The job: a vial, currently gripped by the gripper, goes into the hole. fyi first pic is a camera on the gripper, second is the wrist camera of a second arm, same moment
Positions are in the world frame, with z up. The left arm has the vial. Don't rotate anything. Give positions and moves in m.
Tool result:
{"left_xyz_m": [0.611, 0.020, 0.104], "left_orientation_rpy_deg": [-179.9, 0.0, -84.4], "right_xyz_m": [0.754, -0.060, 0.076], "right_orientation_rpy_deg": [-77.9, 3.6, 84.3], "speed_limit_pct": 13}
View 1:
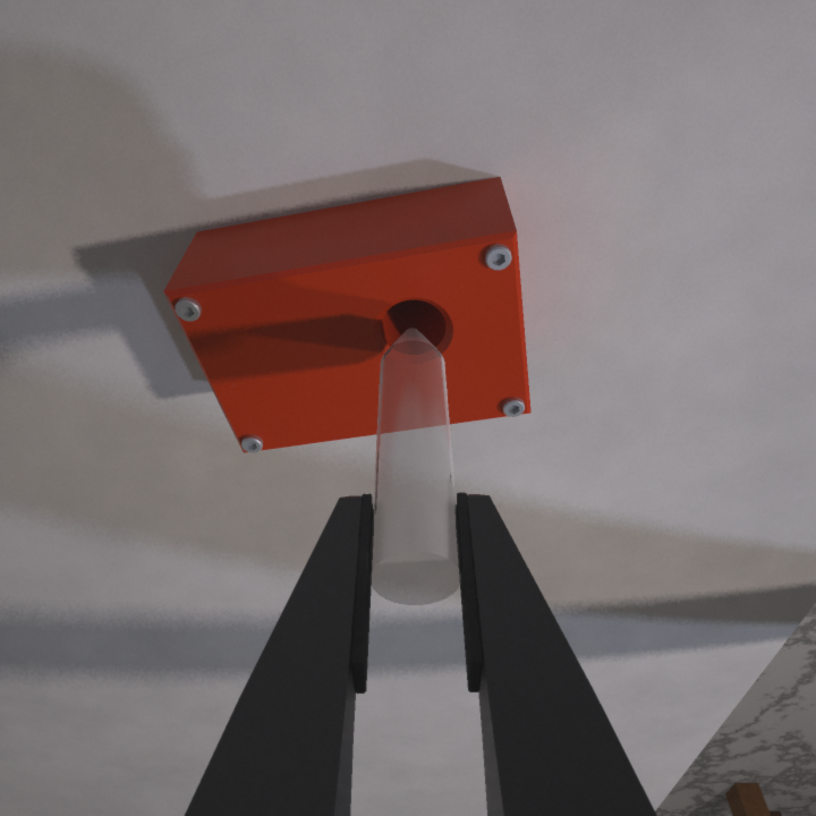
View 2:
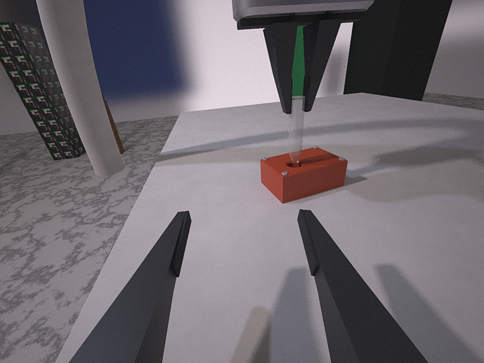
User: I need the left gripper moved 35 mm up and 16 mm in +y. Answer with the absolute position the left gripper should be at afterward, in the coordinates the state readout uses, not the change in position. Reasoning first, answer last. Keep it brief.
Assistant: Now at [0.611, 0.020, 0.104]
Move by [0.000, 0.016, 0.035]
x: 0.611 + 0.000 = 0.611
y: 0.020 + 0.016 = 0.036
z: 0.104 + 0.035 = 0.139
Answer: [0.611, 0.036, 0.139]
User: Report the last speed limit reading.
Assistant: 13%
